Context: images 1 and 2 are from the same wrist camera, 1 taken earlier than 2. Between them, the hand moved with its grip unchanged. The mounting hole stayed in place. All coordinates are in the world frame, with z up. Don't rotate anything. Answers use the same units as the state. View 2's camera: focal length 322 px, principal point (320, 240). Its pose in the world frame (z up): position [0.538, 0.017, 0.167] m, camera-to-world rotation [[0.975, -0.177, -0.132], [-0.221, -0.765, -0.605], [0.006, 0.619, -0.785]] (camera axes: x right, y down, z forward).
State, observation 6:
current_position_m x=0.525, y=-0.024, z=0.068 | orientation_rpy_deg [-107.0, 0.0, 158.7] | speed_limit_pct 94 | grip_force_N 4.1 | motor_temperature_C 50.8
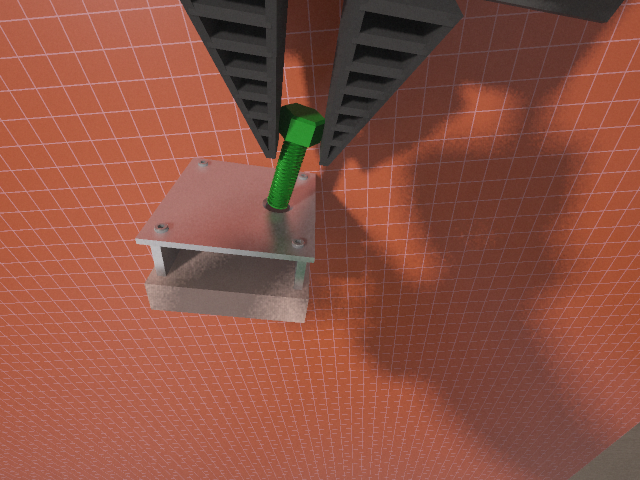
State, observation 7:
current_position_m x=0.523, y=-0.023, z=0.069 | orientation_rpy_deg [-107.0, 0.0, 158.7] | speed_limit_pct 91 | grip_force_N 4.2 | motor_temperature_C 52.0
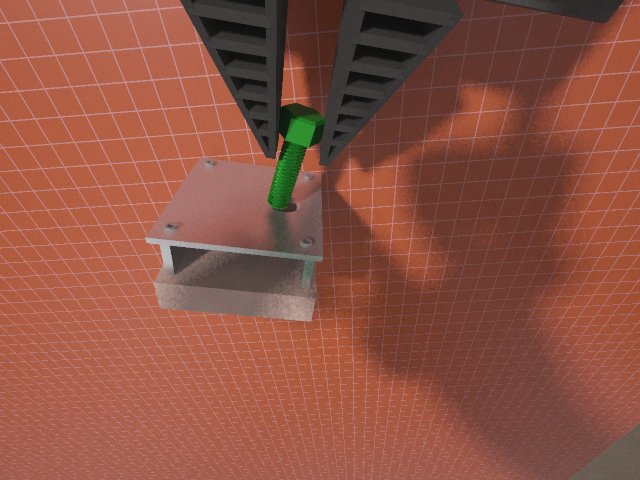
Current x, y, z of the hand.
x=0.523, y=-0.023, z=0.069
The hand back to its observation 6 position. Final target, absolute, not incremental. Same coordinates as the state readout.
x=0.525, y=-0.024, z=0.068
